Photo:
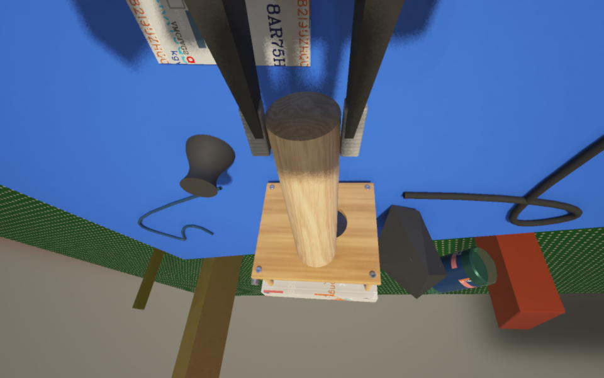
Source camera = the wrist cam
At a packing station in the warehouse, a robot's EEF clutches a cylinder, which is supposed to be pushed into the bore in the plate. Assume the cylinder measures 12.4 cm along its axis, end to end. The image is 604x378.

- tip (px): [316, 248]
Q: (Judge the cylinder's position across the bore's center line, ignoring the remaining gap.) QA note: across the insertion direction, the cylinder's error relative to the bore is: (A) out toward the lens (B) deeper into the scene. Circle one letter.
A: A
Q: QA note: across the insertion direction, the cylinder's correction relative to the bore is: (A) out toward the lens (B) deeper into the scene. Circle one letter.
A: B
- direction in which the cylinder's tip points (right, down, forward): [0.08, 0.59, 0.80]
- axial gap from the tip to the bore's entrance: 7 mm
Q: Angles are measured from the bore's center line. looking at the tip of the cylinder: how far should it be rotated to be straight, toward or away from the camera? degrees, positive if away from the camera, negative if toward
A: +4°
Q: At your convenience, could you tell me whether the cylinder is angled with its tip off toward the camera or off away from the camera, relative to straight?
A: Toward
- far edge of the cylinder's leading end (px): [314, 230]
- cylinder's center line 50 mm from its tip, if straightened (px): [310, 219]
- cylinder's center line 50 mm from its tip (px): [312, 213]
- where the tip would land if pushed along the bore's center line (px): [317, 251]
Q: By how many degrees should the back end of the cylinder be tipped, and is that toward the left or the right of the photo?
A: 2°, toward the left.
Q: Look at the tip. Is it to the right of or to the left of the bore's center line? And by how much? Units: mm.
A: left, 12 mm
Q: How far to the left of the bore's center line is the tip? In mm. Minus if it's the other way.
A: 12
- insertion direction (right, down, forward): [0.11, 0.52, 0.84]
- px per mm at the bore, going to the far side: 1.1
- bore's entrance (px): [328, 221]
